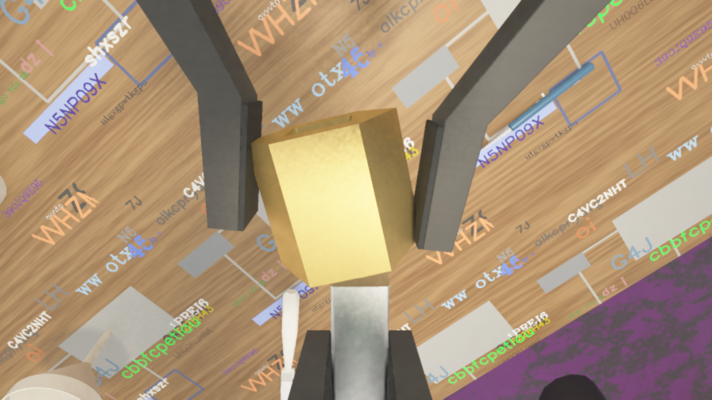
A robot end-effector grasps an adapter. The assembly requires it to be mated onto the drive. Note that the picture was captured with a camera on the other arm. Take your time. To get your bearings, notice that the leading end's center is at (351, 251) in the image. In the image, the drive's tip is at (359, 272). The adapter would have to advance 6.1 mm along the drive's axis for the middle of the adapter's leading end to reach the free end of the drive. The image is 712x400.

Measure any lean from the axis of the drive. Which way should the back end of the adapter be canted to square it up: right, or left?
It should be canted right.

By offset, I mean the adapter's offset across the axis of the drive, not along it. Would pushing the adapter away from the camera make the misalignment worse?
No

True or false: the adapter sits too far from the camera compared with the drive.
False

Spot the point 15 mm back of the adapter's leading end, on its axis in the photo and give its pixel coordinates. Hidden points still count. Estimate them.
(335, 186)

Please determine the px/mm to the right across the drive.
4.4

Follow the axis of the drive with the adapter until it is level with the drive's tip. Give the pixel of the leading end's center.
(351, 276)

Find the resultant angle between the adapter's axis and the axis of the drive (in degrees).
13°
